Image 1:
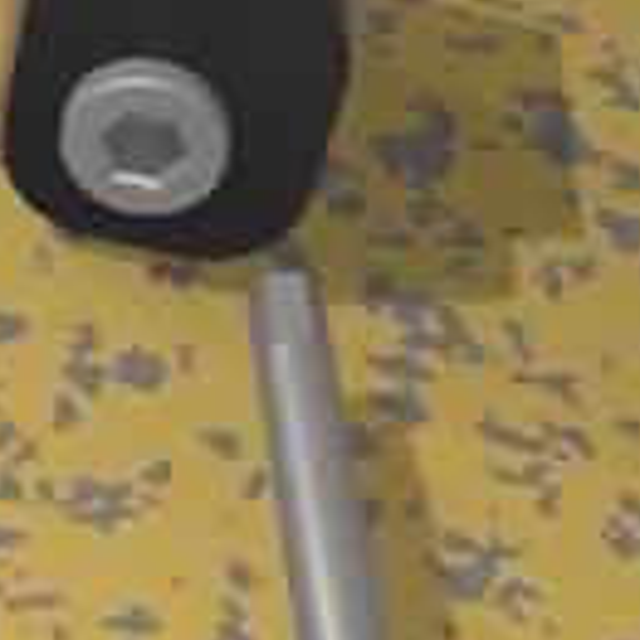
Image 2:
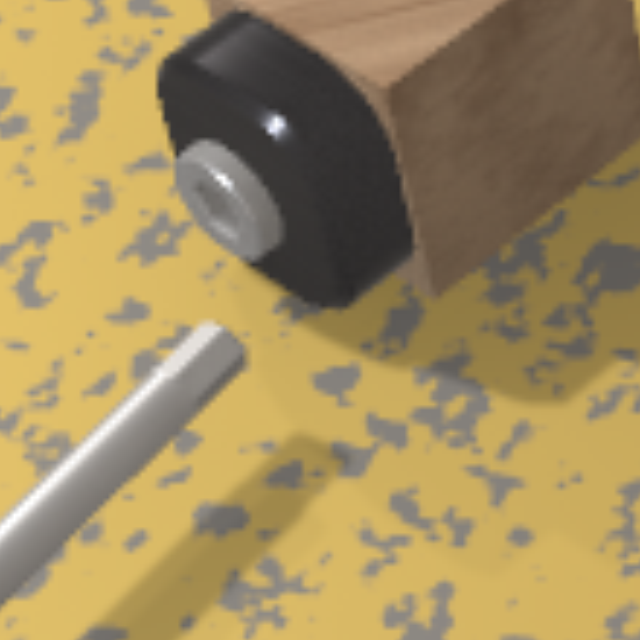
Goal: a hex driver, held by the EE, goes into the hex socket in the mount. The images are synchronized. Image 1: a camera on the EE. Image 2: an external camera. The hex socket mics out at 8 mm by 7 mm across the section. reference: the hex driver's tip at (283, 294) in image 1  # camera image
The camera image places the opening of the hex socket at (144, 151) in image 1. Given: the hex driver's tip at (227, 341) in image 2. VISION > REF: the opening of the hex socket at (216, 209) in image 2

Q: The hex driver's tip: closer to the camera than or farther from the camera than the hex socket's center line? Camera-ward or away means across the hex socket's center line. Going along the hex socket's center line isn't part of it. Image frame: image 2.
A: Closer
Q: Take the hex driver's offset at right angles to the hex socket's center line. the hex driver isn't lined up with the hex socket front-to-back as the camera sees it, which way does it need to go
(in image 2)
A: back, away from the camera
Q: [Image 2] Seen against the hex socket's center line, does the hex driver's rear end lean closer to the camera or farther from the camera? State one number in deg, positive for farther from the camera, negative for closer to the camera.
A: -5
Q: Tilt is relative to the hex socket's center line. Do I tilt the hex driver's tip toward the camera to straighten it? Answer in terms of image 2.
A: Yes.
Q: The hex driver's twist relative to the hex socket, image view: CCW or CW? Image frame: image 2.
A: CCW
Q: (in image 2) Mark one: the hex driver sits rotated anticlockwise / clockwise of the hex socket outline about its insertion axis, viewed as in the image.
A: anticlockwise
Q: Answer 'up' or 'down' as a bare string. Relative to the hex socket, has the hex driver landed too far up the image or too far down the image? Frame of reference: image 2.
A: down
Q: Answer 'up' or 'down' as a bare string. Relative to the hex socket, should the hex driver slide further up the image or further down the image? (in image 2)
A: up
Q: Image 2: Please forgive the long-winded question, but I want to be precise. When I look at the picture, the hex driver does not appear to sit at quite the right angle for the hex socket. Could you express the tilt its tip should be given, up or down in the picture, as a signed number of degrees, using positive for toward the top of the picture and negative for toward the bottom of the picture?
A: -6°
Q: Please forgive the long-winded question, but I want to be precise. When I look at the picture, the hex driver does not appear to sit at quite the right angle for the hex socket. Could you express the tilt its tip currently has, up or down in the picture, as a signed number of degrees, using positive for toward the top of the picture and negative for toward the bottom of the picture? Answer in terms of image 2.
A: +6°
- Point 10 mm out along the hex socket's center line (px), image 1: (138, 215)
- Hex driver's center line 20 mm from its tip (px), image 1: (308, 444)
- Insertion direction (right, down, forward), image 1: [-0.02, -0.76, 0.65]
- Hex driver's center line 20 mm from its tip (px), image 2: (117, 448)
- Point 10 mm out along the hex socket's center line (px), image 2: (154, 255)
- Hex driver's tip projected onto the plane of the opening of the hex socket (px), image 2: (303, 283)
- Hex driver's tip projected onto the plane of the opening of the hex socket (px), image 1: (284, 214)
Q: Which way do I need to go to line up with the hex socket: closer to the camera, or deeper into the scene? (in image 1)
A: Closer to the camera.
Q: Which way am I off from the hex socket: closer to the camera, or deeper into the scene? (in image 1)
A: Deeper into the scene.
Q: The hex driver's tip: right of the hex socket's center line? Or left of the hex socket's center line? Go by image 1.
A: Right
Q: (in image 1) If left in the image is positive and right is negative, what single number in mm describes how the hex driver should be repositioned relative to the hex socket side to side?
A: +14 mm
